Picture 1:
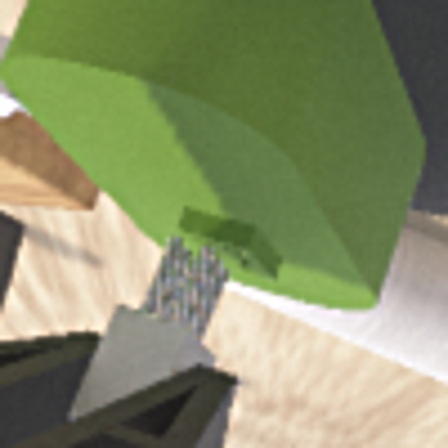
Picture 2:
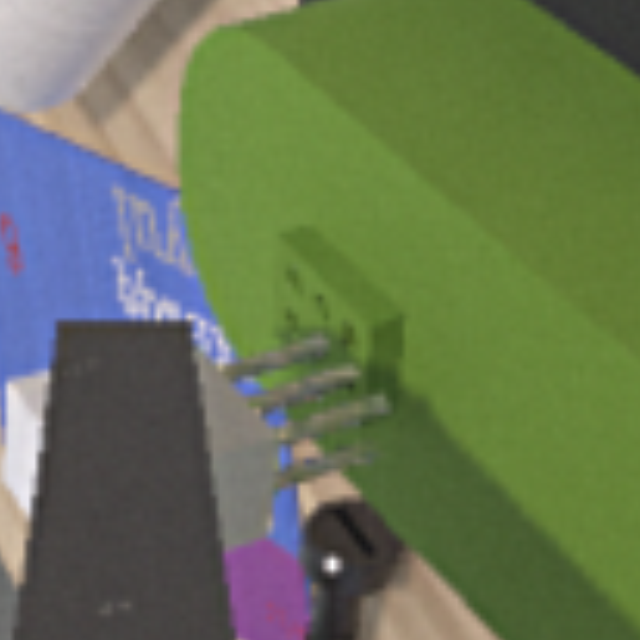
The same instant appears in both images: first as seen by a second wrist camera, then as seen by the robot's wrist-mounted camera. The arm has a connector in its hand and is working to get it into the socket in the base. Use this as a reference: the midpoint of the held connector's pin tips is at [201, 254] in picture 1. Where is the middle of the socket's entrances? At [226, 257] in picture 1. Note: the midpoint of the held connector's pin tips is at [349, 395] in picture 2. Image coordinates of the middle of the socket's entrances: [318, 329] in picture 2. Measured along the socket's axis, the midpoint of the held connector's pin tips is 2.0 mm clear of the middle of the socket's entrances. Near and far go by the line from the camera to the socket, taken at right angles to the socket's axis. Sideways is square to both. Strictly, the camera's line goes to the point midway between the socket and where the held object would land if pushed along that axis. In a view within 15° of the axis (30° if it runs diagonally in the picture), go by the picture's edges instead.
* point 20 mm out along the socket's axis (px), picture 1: [163, 430]
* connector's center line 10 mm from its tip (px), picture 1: [164, 341]
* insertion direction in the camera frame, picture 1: [0.32, -0.87, 0.37]
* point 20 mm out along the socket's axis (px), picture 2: [44, 416]
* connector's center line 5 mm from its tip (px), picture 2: [281, 417]
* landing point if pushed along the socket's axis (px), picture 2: [376, 386]
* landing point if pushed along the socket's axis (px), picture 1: [208, 236]
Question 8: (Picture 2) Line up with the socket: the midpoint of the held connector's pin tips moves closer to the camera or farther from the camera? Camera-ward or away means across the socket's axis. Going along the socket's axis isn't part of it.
farther
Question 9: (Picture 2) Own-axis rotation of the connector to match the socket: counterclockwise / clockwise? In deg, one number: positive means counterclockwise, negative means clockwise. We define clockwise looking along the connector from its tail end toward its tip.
0
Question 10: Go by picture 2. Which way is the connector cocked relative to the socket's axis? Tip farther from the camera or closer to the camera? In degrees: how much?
farther, 2 degrees
